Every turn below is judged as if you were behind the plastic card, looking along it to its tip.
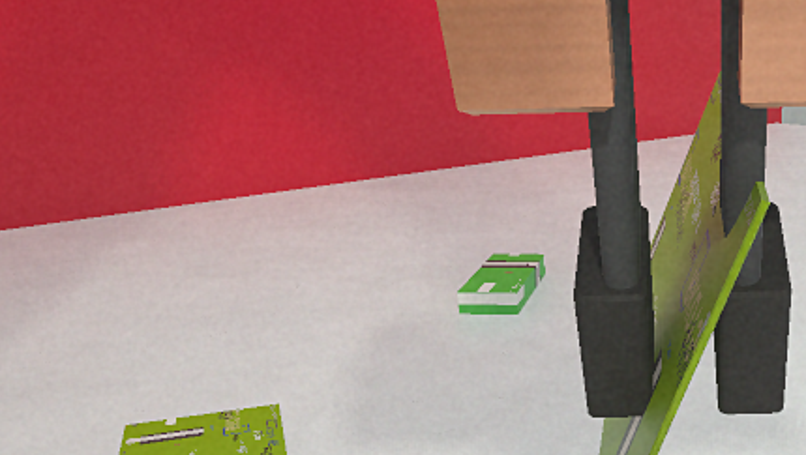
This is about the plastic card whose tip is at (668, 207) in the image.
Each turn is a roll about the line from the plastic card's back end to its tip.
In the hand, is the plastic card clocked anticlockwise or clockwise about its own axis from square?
clockwise
